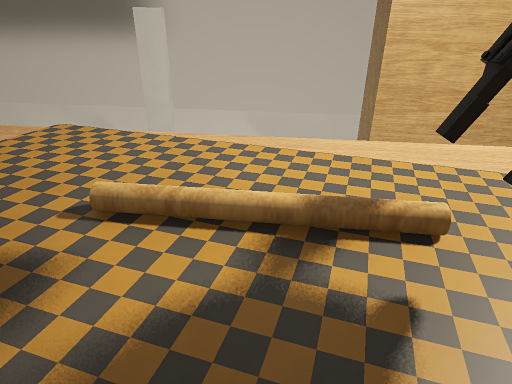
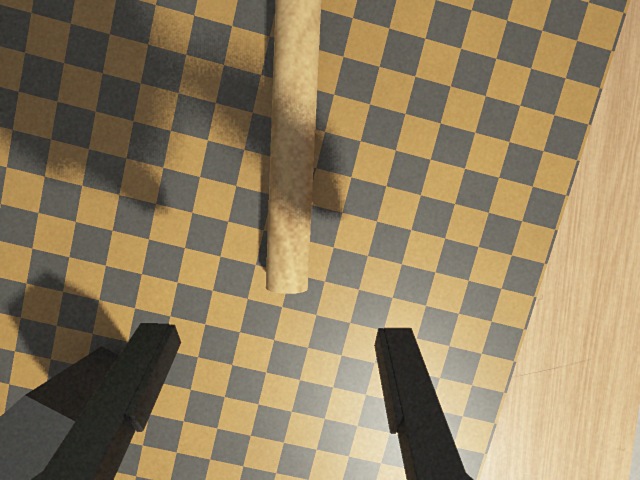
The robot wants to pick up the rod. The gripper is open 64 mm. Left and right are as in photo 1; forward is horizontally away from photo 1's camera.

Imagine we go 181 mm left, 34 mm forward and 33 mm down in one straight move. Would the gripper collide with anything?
No.
